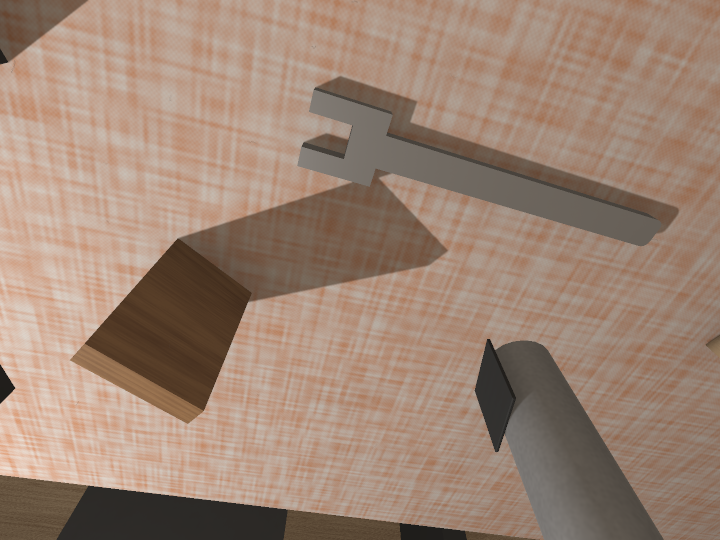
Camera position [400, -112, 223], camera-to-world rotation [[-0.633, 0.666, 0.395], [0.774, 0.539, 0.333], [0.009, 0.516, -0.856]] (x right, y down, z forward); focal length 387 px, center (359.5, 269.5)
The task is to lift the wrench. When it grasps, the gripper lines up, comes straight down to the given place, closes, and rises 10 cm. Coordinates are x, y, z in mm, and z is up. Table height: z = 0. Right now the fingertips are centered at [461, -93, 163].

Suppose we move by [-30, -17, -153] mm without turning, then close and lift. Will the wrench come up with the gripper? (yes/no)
no
